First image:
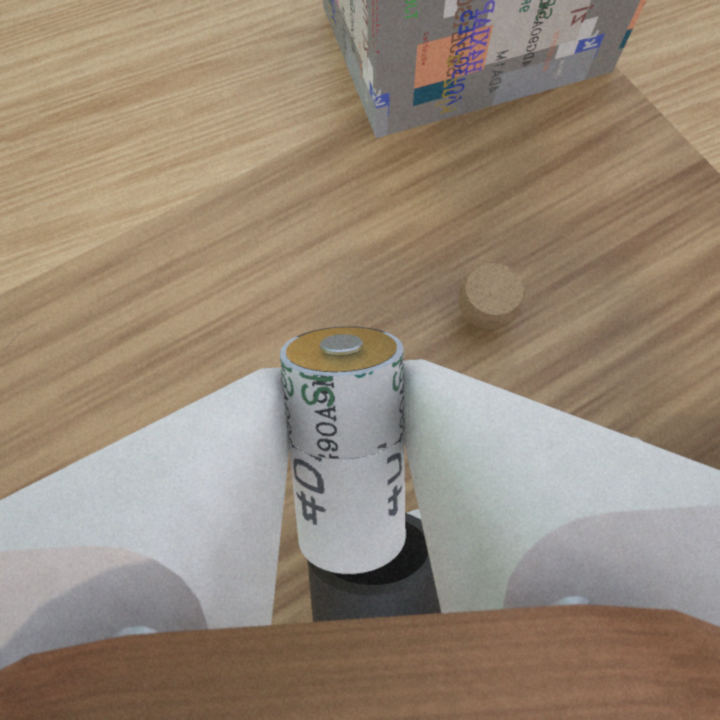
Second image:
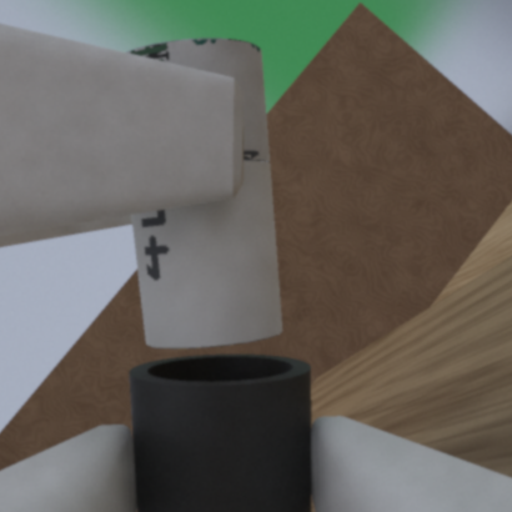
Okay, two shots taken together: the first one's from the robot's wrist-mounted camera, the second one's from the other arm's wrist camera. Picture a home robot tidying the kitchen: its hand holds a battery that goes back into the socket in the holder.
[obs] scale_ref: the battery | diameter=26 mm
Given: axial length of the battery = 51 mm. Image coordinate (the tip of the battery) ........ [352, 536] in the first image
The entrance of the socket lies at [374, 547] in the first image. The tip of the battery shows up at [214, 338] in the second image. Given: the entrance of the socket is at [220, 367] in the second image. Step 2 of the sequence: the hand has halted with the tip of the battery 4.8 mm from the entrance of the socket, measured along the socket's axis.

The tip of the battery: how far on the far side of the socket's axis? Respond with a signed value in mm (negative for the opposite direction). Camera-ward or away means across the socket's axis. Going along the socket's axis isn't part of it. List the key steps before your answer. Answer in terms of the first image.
The first image: leading end at [352, 536], socket at [374, 547]
The second image: leading end at [214, 338], socket at [220, 367]
Let g be the gap along the axis, d the offset away from the first image's camera, and s the offset to the right in the first image
s ≈ -5.3 mm
In the first image it looks 2.9 mm out along the axis: 0.79 g + 0.61 d + 0.01 s = 2.9
In the second image it looks -0.9 mm across the axis (right is positive): 1.0 d - 0.1 s = -0.9
Solving: g = 4.8 mm, d = -1.4 mm
Answer: -1.4

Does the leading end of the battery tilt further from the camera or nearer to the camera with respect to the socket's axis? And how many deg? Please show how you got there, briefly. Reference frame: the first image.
If it were straight, the battery would be seen about 53° from end-on
It's seen about 50° from end-on
Its rear end leans 53 - 50 = 3° nearer to the camera, so its leading end points further from the camera
Answer: further, 3 deg
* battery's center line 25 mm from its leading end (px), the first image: [347, 448]
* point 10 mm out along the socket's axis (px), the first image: [372, 513]
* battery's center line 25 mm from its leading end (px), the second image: [201, 203]
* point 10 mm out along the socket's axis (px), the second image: [218, 313]
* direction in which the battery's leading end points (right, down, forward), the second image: [0.09, 0.97, 0.22]
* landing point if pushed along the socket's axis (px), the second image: [215, 363]
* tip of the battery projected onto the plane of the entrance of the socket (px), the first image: [352, 552]
